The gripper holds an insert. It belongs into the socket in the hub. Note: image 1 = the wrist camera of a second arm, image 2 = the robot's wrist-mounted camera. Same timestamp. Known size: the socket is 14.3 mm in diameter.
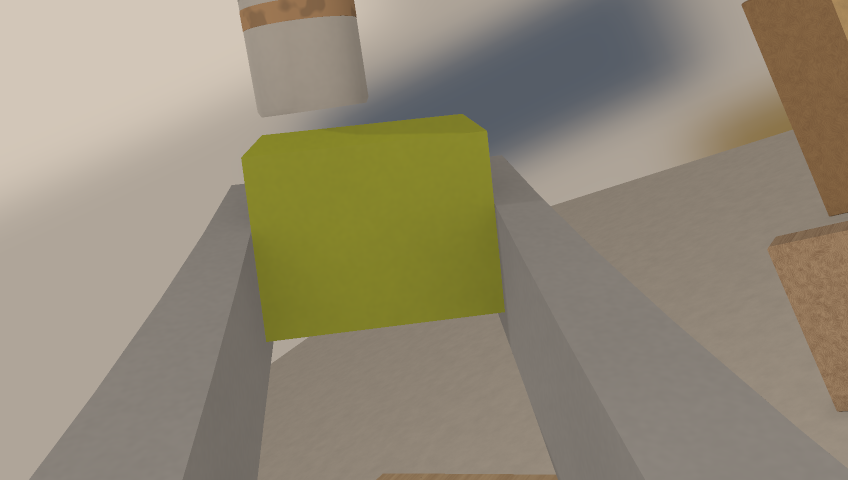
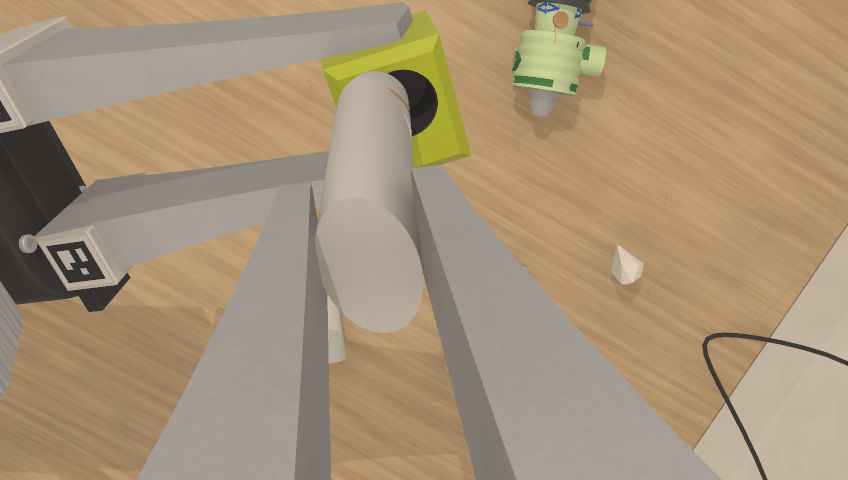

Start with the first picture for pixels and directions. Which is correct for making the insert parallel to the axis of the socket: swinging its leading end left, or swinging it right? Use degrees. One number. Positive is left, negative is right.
+2
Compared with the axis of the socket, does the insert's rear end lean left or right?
Left
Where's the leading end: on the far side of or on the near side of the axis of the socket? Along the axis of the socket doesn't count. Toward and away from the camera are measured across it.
Near side
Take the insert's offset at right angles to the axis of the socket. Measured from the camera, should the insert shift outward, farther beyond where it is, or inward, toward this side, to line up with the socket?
Outward
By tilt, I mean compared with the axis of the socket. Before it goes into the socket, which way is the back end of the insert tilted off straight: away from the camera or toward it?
The back end is tilted 4° toward the camera.
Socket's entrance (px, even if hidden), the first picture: [342, 130]
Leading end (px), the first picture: [314, 109]
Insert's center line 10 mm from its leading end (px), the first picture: [300, 26]
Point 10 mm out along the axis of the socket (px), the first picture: [332, 52]
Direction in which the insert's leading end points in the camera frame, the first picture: [0.14, 0.97, 0.19]
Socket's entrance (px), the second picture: [402, 104]
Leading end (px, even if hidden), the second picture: [375, 103]
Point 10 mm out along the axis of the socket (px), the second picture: [407, 121]
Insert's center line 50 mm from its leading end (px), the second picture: [371, 212]
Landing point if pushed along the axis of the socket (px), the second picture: [374, 99]
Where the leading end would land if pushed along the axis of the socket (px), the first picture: [317, 131]
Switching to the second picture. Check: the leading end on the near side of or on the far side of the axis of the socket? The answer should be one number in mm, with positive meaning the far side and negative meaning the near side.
-2.7
